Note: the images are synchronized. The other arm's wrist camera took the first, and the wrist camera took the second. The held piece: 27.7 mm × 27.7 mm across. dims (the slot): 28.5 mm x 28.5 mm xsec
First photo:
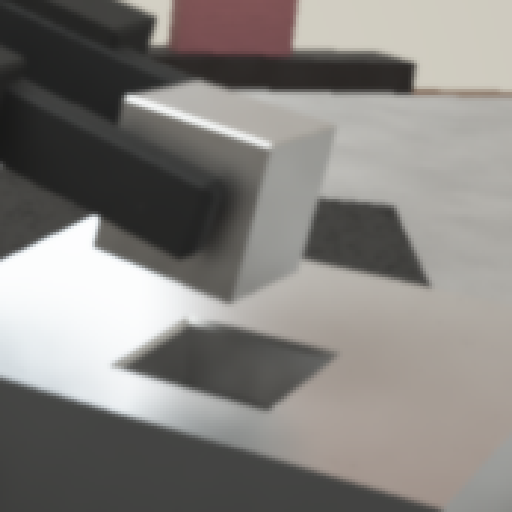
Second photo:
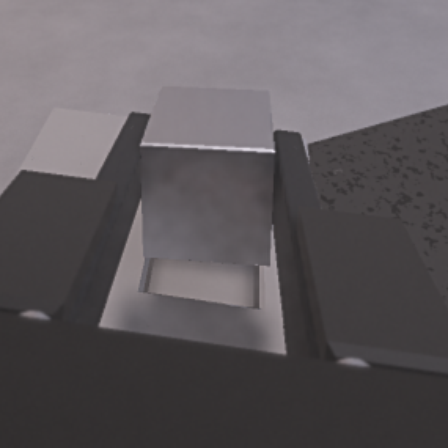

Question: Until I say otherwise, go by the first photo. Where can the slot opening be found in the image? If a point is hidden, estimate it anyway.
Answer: x=225, y=360

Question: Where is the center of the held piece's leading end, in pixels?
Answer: x=195, y=261

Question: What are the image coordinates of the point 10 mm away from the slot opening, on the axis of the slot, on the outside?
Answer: x=229, y=308

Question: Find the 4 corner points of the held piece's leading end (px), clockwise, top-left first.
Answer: x=90, y=249, x=163, y=222, x=297, y=273, x=230, y=305

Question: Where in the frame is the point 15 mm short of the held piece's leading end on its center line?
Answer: x=214, y=182

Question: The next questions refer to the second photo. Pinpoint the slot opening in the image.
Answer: x=206, y=247

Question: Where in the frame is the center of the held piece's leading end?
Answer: x=210, y=220

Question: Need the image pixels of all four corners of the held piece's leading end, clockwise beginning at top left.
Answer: x=162, y=182, x=266, y=188, x=270, y=267, x=143, y=258

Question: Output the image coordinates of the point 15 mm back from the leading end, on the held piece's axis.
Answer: x=210, y=165

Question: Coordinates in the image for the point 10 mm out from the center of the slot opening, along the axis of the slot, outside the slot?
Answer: x=209, y=219

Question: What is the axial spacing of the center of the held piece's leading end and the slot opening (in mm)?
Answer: 17.3

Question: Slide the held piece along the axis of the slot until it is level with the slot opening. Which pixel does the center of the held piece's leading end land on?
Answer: x=204, y=270

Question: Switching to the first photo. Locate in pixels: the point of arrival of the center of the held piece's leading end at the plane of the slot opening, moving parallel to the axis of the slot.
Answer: x=189, y=350

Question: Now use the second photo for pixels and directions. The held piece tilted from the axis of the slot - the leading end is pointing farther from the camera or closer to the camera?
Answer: Closer

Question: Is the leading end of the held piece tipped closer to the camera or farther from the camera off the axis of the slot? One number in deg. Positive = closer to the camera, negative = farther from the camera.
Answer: +8

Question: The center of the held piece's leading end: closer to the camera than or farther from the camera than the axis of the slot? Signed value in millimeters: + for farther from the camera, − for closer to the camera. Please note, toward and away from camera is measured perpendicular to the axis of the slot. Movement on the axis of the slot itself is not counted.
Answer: -7.1

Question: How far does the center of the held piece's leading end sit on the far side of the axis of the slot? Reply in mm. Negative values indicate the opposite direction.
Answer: -7.1

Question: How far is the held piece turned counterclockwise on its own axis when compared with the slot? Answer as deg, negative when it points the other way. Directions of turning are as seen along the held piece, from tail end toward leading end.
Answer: 0

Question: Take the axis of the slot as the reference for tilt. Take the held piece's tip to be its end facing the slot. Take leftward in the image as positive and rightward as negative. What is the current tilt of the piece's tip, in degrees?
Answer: -5°

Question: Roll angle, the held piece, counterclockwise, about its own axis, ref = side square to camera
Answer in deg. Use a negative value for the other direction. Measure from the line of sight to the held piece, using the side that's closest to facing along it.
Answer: -4
